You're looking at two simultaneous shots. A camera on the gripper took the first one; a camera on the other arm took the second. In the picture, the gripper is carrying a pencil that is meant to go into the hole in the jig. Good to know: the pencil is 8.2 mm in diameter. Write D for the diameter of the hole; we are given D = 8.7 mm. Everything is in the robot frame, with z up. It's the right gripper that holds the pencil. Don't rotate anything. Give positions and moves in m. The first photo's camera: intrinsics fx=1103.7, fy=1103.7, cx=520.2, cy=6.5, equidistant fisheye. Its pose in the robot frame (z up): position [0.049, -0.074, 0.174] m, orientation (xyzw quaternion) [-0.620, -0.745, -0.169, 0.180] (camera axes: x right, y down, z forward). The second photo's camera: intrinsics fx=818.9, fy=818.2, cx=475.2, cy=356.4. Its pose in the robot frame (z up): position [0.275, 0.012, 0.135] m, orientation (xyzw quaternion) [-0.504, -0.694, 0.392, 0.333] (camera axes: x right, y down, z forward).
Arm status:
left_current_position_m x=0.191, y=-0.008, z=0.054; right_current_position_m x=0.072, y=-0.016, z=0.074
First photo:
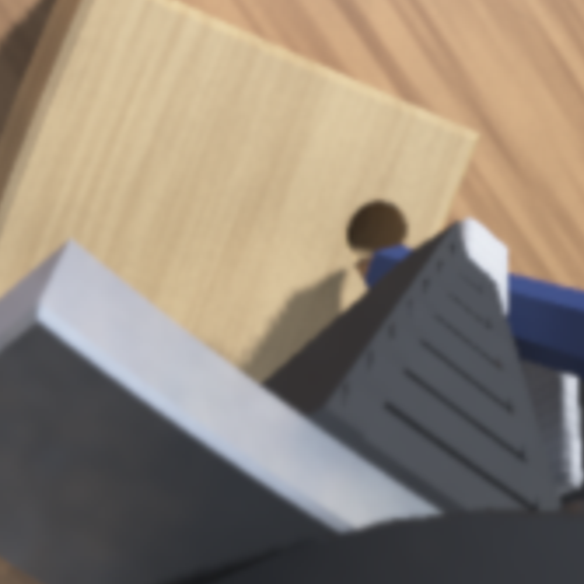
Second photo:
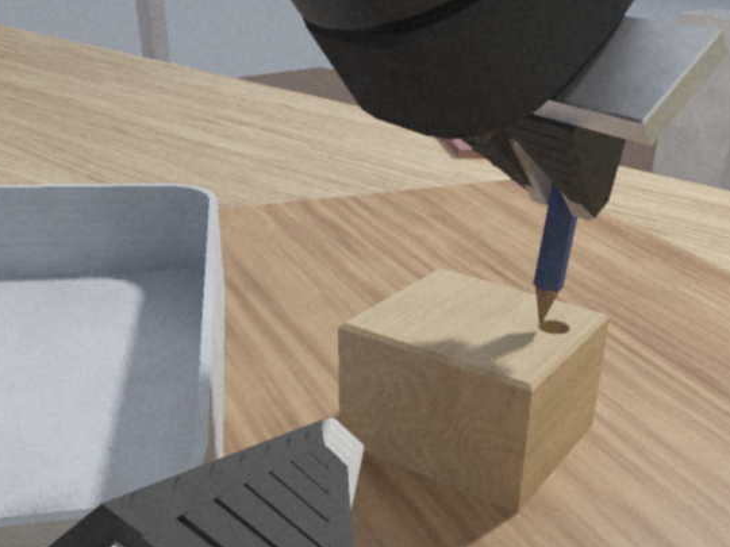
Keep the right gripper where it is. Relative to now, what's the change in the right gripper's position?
x=0.000, y=0.000, z=0.000
